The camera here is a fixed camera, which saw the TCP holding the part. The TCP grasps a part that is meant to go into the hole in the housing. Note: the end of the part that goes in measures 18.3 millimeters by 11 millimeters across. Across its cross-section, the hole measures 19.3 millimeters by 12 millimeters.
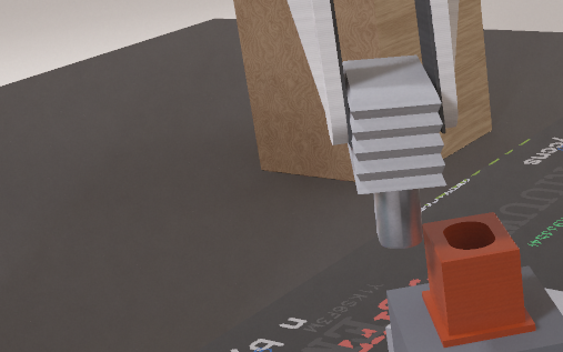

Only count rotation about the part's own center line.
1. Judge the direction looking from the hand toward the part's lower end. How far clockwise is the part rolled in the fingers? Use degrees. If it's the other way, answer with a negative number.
+3
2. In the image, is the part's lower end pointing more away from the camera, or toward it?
Away
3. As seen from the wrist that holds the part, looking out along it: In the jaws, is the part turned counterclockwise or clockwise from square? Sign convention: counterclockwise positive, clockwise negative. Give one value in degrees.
-3
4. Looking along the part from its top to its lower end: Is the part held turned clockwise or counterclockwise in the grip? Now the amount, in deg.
3 deg clockwise
